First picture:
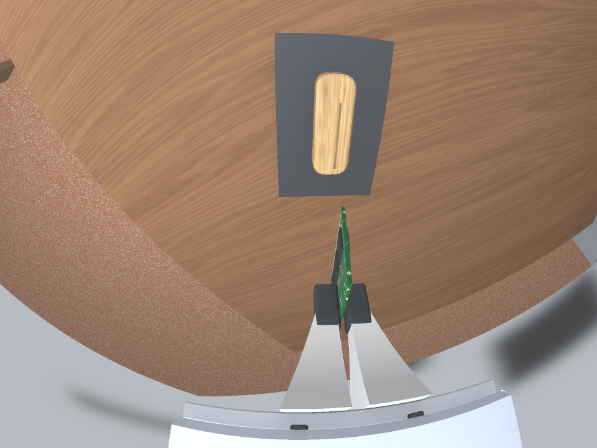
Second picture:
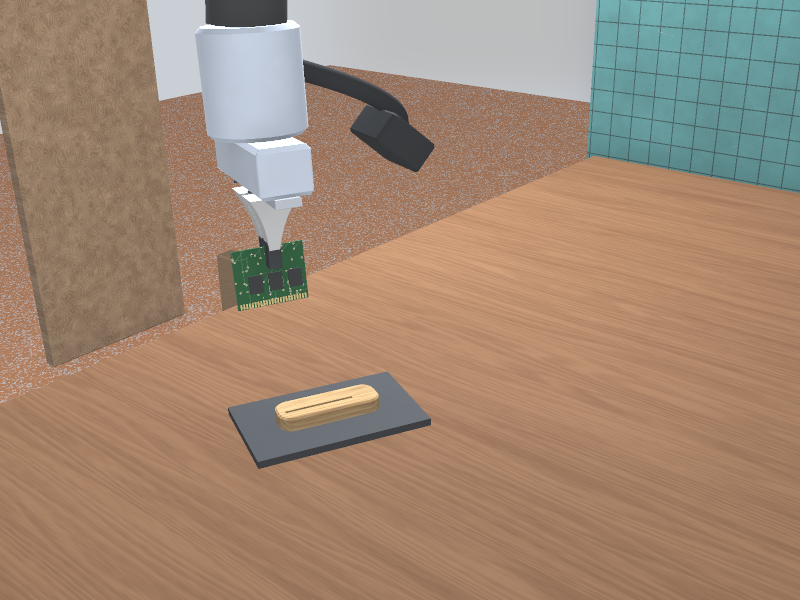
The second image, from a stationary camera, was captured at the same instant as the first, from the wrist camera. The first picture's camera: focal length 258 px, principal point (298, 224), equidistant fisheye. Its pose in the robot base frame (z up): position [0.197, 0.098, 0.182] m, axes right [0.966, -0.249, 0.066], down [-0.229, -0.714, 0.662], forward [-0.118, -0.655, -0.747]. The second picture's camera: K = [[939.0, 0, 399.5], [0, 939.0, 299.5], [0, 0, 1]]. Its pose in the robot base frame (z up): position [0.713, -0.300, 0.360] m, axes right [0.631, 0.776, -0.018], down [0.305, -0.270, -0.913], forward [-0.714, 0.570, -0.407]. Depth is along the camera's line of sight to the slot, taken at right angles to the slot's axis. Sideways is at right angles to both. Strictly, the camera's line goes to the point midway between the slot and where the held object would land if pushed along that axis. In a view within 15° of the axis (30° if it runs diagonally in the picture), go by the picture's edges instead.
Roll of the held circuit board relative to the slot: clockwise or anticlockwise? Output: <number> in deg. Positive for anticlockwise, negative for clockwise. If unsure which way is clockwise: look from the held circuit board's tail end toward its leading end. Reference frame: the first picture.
1
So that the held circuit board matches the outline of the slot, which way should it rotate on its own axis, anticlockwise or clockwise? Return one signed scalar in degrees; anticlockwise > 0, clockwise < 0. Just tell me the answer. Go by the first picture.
-1
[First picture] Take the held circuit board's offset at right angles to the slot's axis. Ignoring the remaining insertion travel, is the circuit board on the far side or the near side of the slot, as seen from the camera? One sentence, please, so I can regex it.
It is on the far side.
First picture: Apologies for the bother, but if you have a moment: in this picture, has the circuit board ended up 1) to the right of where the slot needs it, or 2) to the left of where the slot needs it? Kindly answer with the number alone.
2
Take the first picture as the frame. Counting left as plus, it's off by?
20.7 mm
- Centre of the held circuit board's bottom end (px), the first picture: (337, 246)
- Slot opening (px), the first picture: (337, 138)
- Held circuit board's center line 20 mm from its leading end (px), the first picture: (338, 278)
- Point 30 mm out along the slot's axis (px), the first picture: (346, 157)
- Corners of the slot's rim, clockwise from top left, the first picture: (338, 103), (341, 103), (335, 169), (332, 169)
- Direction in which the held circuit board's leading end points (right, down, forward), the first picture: [0.07, -0.67, 0.74]
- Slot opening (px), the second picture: (319, 404)
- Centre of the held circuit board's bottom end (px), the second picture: (273, 303)
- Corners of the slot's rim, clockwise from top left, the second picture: (284, 411), (351, 396), (352, 397), (285, 413)
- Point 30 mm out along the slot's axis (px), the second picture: (316, 367)
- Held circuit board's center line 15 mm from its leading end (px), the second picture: (271, 283)
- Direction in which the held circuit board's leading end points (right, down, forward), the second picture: [0.08, 0.95, 0.30]
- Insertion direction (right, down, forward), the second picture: [0.02, 0.91, 0.41]
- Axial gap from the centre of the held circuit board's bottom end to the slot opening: 79.4 mm
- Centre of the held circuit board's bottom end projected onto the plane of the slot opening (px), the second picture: (281, 403)
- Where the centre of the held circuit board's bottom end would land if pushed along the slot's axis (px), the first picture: (317, 167)
